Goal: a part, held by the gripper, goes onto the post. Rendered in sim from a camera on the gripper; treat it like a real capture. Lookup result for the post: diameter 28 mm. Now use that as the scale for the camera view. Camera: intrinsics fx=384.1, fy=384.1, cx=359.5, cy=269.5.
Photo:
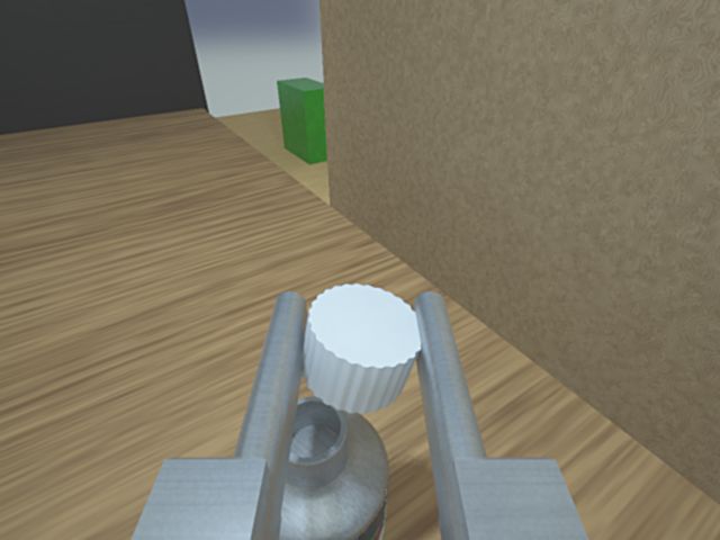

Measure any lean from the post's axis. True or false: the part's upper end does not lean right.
false
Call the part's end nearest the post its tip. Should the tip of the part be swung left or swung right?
It should be swung right.
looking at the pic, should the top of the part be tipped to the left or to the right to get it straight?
left
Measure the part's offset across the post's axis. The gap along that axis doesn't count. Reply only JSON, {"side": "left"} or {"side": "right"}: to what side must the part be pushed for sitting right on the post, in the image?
{"side": "left"}
